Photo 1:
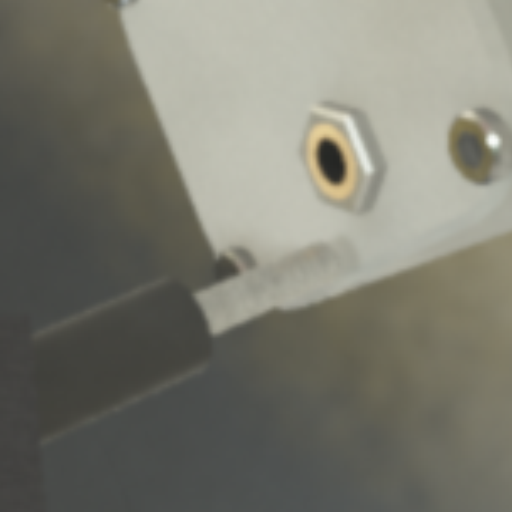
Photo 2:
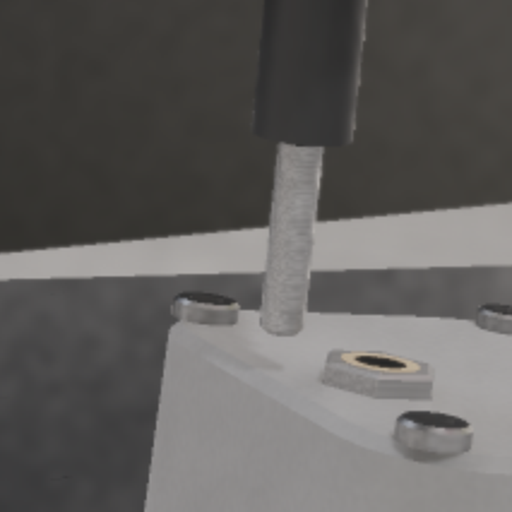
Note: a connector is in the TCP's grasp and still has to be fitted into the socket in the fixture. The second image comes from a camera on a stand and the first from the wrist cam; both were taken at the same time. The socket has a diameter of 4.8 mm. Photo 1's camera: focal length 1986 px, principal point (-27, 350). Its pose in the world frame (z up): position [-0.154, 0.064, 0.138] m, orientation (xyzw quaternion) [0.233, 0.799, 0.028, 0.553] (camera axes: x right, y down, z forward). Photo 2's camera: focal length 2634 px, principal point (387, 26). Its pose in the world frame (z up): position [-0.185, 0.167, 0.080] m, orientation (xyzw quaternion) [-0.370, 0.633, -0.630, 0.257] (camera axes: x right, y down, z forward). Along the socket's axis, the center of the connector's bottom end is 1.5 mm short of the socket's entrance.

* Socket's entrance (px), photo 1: (331, 161)
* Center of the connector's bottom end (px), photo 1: (329, 258)
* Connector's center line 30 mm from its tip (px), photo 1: (74, 372)
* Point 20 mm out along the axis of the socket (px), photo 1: (151, 221)
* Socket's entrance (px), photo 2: (380, 362)
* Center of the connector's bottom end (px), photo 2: (281, 332)
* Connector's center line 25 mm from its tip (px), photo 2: (310, 57)
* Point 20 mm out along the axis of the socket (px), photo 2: (412, 142)
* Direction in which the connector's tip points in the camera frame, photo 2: [-0.11, 0.98, 0.16]
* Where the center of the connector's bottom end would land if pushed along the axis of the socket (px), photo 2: (278, 349)
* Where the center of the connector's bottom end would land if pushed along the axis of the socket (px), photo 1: (342, 254)
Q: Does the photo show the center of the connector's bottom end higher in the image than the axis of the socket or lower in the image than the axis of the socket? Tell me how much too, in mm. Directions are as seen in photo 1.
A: Lower, 8.6 mm
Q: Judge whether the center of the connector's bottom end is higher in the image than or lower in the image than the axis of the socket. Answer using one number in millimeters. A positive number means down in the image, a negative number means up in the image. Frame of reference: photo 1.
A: 8.6
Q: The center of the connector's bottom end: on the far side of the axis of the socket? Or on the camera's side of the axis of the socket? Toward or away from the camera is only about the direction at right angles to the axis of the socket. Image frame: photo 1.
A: Far side
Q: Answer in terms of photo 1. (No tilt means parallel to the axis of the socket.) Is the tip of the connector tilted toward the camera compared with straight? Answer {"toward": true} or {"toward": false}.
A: {"toward": false}
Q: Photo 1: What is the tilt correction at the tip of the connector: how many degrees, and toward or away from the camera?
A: 4° toward the camera
